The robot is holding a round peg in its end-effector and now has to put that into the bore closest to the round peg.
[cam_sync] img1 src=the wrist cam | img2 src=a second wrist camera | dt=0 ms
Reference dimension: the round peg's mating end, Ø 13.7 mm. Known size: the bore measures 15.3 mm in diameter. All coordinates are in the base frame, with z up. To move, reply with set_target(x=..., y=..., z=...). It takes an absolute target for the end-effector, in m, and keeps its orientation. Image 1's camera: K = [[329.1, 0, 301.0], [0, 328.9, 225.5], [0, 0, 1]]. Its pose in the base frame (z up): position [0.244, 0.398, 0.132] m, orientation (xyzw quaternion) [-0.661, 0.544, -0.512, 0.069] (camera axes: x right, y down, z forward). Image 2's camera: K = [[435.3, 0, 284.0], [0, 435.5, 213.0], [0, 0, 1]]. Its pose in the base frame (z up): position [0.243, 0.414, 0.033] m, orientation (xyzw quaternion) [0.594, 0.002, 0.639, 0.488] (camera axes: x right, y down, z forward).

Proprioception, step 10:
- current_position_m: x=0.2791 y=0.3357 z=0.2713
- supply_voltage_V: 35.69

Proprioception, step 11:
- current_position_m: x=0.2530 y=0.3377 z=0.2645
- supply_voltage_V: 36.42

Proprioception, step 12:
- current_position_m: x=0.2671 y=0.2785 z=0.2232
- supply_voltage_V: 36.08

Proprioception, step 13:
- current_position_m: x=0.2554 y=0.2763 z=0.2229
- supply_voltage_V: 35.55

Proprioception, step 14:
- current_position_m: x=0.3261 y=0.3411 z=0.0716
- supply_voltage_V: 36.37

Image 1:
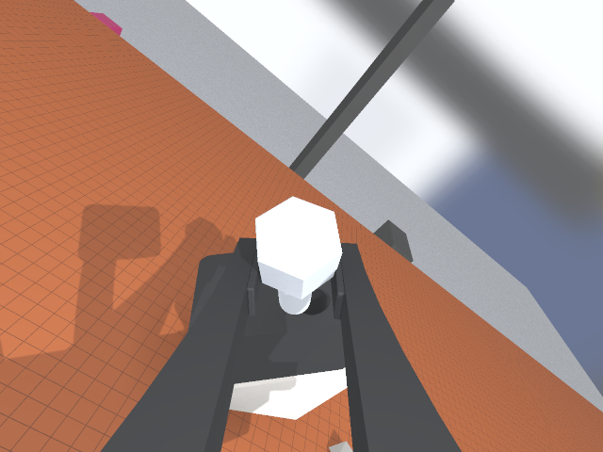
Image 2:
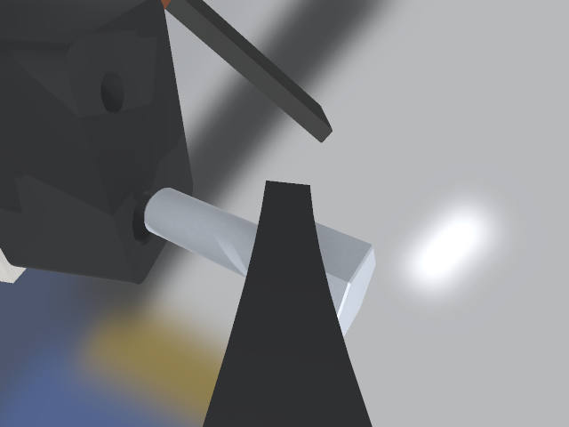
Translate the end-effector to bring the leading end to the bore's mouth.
set_target(x=0.3304, y=0.3302, z=0.0713)

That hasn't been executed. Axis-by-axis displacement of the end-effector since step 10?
x=0.0470 y=0.0054 z=-0.1997

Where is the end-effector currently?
x=0.3261 y=0.3411 z=0.0716
